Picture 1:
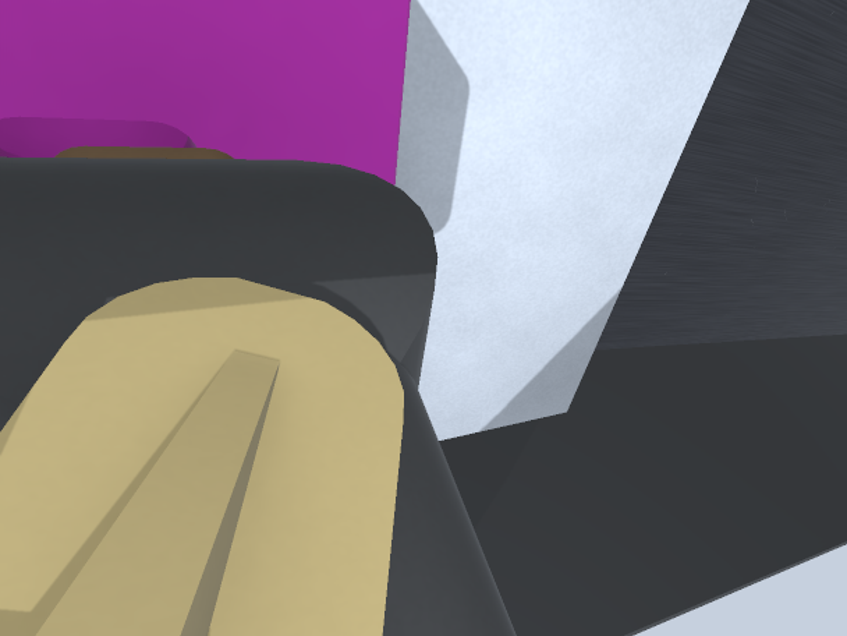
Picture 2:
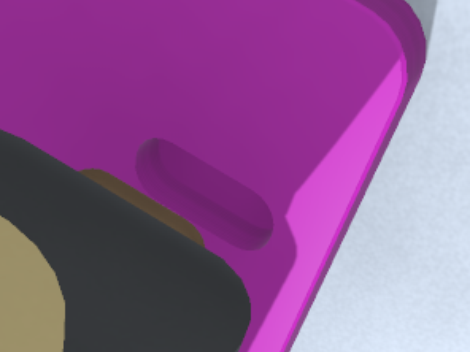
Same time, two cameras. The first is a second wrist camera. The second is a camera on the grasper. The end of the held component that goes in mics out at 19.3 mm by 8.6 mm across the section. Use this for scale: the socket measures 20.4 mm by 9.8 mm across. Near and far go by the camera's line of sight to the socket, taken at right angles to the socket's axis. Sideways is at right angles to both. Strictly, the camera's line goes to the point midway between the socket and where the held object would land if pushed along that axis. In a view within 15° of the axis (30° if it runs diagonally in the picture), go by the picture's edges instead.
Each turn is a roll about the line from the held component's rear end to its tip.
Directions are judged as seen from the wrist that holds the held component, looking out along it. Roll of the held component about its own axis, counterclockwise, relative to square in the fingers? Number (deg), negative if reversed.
4.5
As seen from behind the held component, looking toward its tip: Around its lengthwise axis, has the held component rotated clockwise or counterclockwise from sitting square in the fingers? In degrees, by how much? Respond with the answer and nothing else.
counterclockwise, 4.5°
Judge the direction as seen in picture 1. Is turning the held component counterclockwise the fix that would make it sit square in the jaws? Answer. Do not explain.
no
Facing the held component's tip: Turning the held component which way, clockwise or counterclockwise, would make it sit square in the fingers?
counterclockwise
